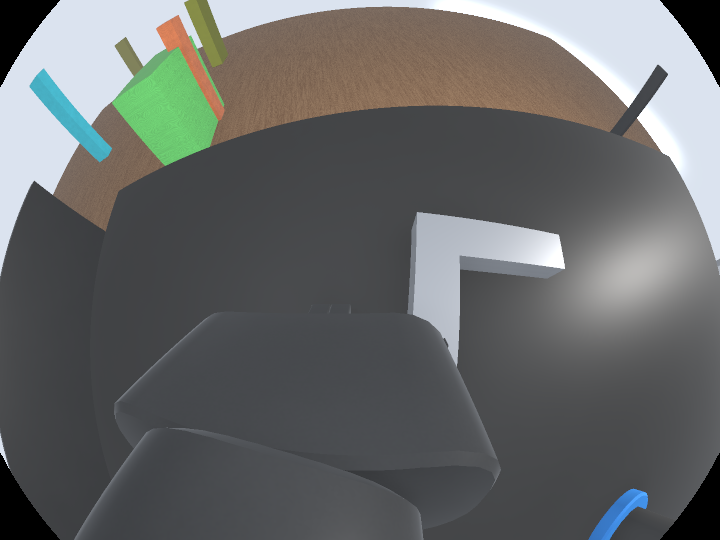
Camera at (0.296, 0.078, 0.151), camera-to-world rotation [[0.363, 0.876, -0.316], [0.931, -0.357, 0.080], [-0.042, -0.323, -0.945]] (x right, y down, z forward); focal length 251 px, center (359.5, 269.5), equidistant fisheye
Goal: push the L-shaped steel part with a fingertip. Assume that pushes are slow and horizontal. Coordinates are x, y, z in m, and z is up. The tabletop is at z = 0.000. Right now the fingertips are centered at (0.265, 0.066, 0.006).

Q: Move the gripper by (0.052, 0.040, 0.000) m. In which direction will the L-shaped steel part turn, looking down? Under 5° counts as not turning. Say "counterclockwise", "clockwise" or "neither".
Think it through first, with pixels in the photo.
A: The push goes from (331, 309) to (428, 365).
In the photo, it goes mostly right.
The center of mass is at (468, 286).
The push's line passes below the center of mass.
Pushing right, below the center of mass, turns it counterclockwise.
Answer: counterclockwise

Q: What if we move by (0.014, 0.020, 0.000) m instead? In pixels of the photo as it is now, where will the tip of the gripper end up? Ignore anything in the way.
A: (371, 318)

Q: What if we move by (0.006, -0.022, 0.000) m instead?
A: (300, 331)

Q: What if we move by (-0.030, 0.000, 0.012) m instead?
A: (311, 257)

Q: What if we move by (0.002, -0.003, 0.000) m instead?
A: (327, 314)

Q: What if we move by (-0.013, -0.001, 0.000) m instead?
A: (322, 290)
